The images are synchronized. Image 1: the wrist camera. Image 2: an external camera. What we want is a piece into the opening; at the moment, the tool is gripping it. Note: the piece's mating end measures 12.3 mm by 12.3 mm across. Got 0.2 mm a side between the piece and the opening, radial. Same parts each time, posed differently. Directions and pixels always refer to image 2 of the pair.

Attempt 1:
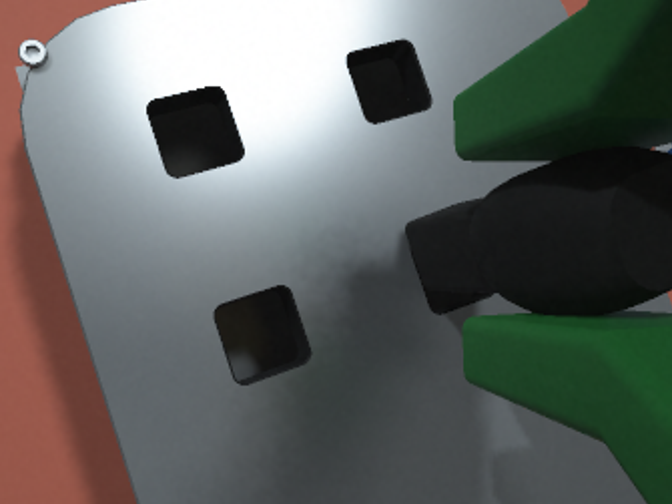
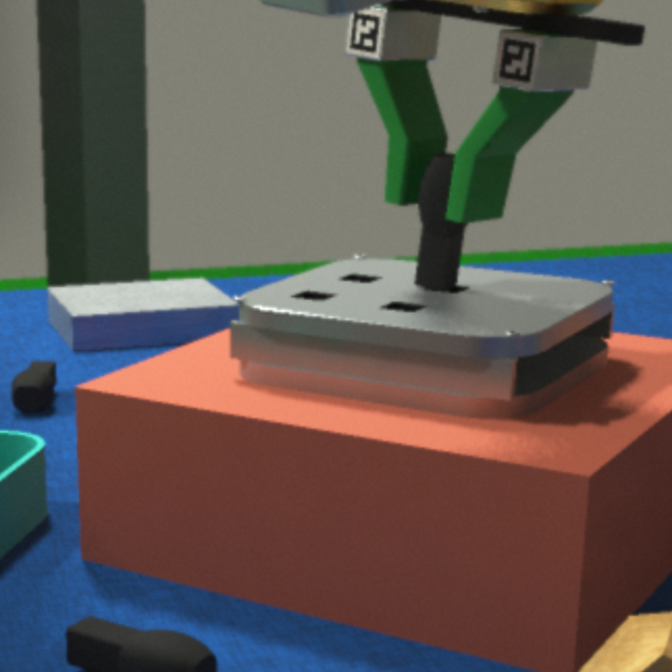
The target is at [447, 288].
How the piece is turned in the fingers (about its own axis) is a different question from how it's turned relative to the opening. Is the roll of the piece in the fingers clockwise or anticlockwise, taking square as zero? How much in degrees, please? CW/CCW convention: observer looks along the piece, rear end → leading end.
anticlockwise, 18°
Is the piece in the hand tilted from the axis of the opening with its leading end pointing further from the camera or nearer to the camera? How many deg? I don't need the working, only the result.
further, 2°
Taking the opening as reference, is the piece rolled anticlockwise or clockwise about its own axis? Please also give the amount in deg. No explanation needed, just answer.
anticlockwise, 3°

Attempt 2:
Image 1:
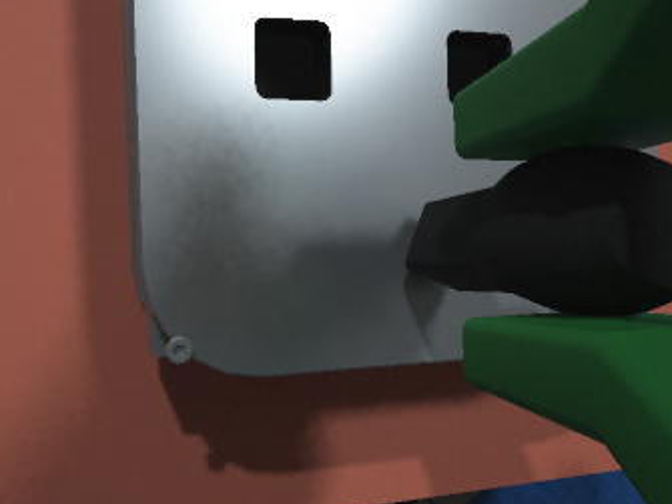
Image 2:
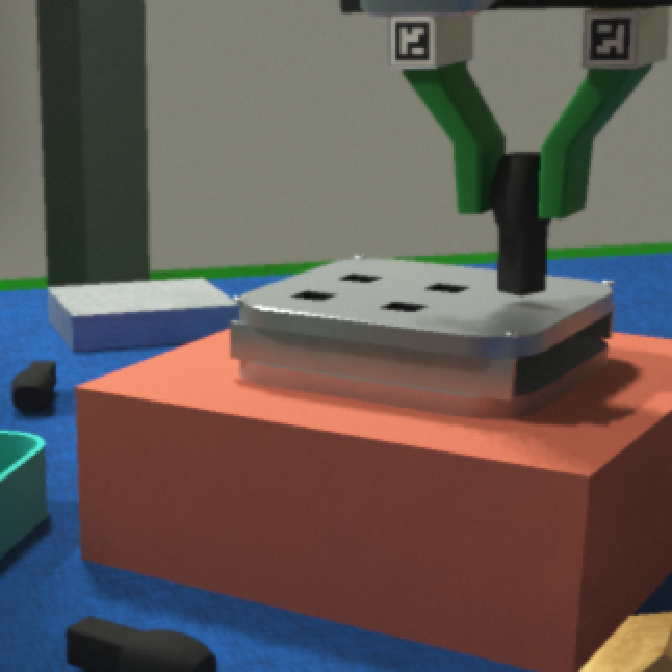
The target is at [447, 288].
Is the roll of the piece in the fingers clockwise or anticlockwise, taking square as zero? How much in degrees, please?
clockwise, 23°
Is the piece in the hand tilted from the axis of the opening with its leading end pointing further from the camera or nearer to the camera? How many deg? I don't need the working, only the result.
further, 1°
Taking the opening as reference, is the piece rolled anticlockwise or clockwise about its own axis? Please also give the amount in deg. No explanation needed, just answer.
clockwise, 23°

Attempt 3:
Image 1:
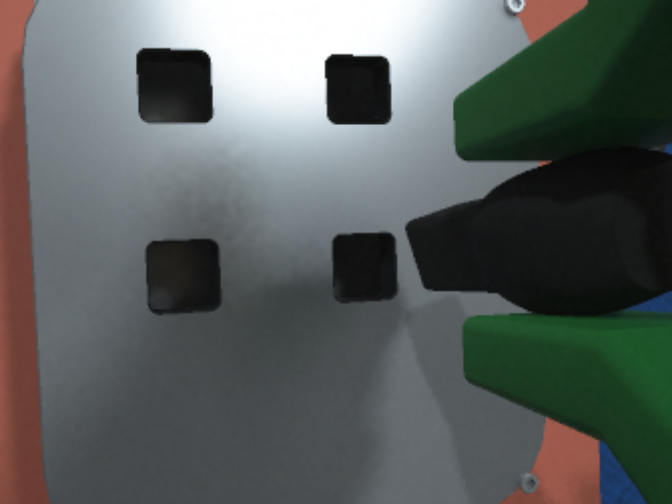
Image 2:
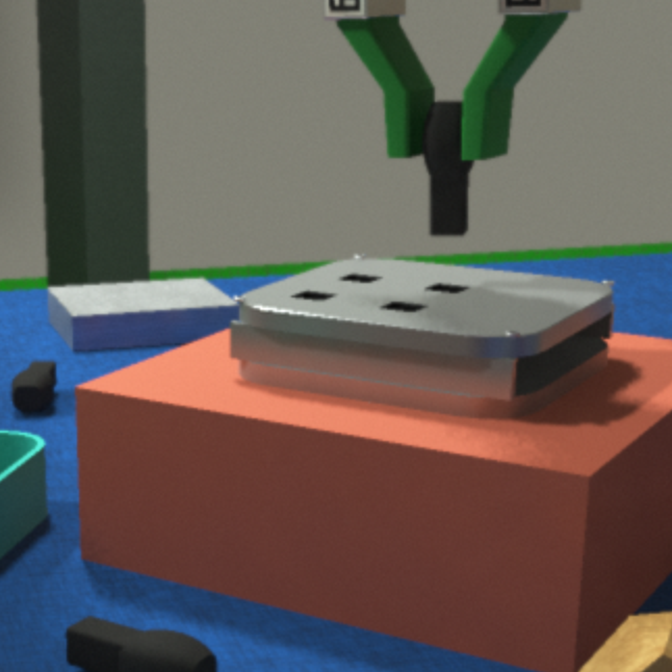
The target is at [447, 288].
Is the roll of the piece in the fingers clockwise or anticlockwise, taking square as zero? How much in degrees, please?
anticlockwise, 17°
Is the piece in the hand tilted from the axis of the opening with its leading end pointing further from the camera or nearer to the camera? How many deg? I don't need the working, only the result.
nearer, 1°
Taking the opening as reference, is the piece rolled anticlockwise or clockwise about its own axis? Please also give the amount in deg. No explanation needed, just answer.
anticlockwise, 16°

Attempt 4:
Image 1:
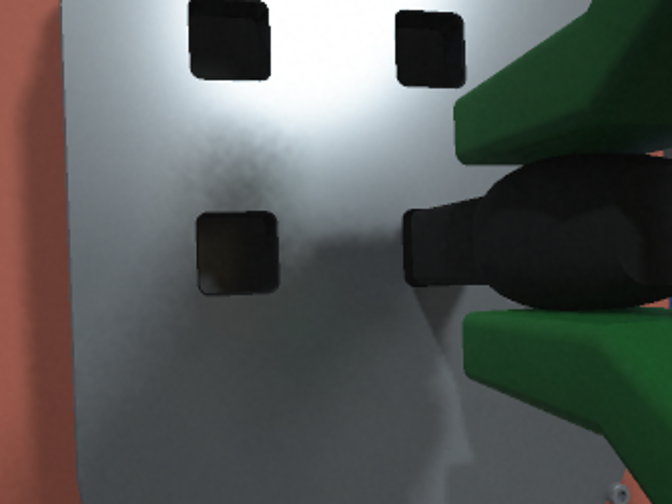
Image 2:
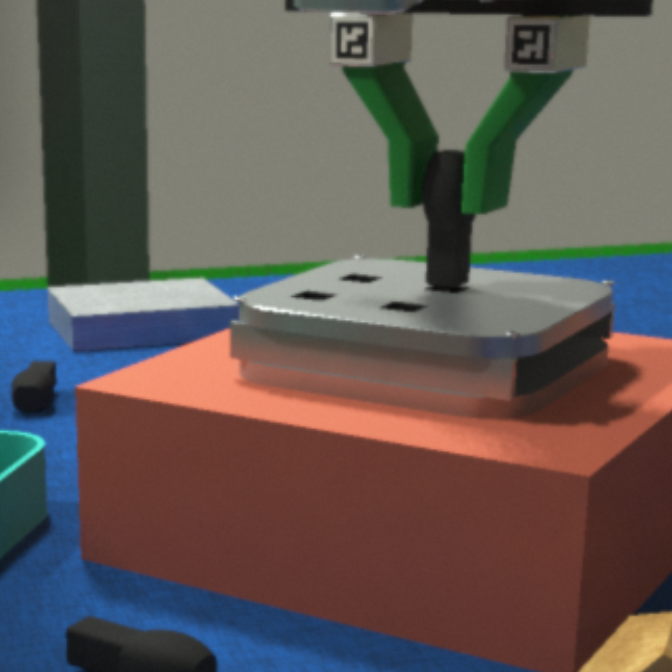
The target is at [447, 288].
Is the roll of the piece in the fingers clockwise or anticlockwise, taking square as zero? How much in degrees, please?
0°
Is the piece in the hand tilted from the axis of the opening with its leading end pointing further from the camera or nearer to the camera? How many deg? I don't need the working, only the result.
0°
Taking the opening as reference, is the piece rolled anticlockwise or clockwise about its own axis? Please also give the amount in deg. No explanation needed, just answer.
0°

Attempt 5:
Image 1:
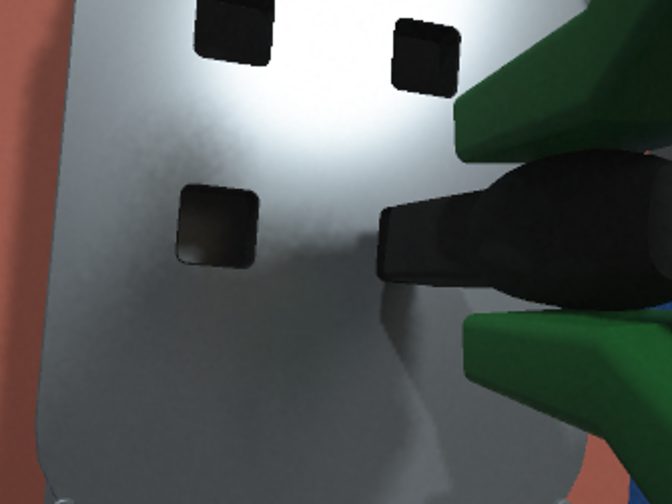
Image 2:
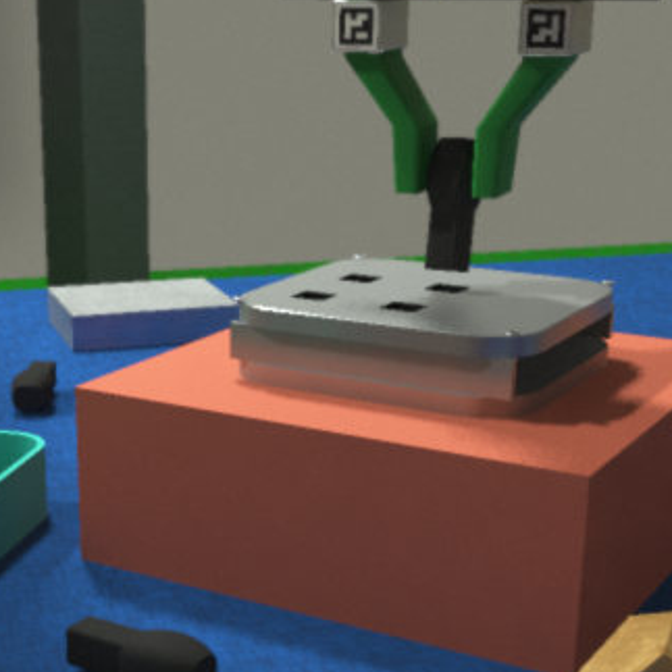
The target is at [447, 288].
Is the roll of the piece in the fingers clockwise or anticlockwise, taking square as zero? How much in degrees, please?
clockwise, 11°
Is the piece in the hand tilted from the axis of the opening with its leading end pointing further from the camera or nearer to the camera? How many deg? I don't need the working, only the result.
nearer, 11°
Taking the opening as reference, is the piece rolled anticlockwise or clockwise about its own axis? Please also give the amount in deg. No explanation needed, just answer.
clockwise, 4°
